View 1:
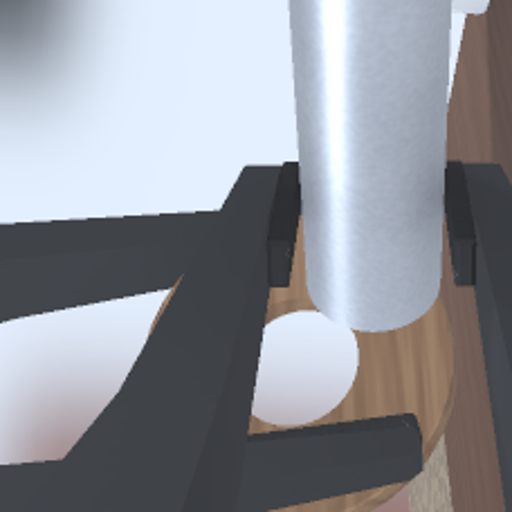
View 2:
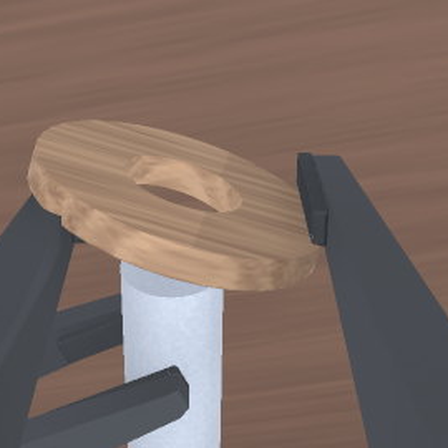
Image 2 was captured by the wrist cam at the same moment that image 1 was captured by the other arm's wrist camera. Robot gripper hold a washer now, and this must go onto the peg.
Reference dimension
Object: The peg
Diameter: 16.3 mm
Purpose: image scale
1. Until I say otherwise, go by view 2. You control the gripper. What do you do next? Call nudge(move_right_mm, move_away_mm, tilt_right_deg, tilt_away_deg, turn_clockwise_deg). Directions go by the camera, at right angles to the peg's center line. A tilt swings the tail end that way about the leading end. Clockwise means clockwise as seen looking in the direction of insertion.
nudge(-0.3, 10.6, -18, -10, 0)
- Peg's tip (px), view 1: (373, 278)
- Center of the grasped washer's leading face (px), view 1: (293, 360)
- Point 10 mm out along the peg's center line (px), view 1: (374, 329)
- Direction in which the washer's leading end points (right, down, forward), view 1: [-0.17, -0.48, -0.86]
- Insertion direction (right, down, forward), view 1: [0.00, -0.74, -0.68]
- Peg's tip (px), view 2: (172, 265)
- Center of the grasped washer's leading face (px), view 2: (173, 212)
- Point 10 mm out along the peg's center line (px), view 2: (171, 212)
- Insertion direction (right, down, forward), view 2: [0.00, 0.89, 0.46]
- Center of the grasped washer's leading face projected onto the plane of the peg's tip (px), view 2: (174, 307)
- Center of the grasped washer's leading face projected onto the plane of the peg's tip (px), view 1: (286, 276)
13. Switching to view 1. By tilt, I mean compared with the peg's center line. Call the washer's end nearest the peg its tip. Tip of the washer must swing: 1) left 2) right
2
